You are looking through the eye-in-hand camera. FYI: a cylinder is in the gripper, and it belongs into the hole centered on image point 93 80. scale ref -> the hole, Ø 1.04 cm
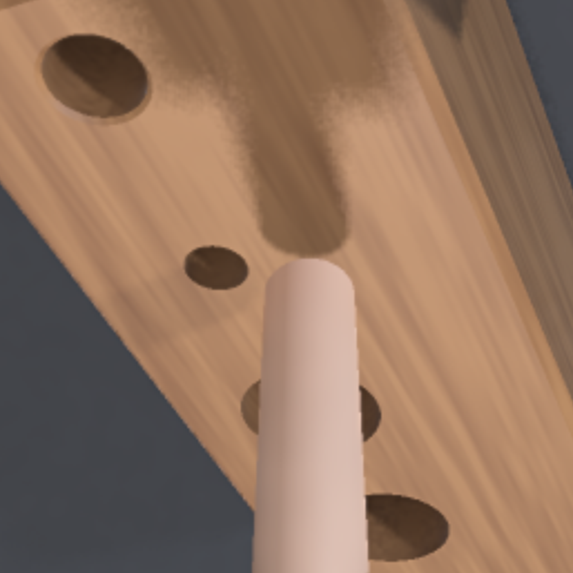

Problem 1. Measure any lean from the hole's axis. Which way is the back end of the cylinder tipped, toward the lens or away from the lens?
Toward the lens

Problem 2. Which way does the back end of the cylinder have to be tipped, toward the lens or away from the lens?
Away from the lens

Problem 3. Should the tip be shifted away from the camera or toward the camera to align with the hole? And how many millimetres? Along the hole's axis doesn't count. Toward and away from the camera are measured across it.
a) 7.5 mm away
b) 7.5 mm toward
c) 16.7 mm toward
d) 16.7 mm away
c

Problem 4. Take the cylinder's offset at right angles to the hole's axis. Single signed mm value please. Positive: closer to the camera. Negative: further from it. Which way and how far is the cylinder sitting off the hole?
-16.7

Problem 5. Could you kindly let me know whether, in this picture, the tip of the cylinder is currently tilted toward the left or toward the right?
The tip is tilted toward the left.
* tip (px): (309, 295)
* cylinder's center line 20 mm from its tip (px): (309, 424)
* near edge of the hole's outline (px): (97, 39)
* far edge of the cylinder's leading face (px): (300, 330)
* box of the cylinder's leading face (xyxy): [264, 258, 354, 331]
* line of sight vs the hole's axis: 42 degrees
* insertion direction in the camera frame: [0.06, -0.73, 0.69]
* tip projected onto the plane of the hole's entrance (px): (314, 244)
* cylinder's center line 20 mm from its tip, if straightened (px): (292, 455)
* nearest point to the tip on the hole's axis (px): (78, 131)
